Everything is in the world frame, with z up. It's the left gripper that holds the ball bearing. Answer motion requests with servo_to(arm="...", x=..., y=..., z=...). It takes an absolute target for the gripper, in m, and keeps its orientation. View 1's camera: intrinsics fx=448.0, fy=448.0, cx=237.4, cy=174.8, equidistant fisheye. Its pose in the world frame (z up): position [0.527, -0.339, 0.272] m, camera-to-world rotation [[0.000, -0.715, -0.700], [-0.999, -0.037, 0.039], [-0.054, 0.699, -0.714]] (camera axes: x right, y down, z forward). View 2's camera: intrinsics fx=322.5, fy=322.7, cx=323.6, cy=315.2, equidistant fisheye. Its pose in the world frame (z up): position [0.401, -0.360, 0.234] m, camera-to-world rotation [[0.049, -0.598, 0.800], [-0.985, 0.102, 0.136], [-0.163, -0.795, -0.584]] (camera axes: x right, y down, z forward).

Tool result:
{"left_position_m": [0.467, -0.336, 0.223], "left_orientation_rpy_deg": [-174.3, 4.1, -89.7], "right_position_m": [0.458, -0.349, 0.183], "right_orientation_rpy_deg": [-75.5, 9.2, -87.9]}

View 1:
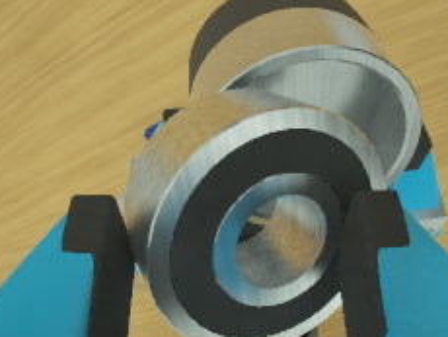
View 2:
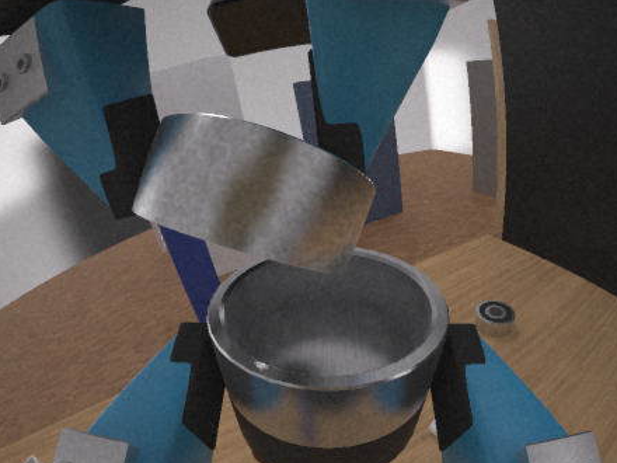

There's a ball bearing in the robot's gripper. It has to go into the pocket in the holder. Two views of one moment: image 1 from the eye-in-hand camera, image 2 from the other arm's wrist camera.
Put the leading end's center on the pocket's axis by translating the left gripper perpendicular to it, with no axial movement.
servo_to(arm="left", x=0.467, y=-0.354, z=0.220)
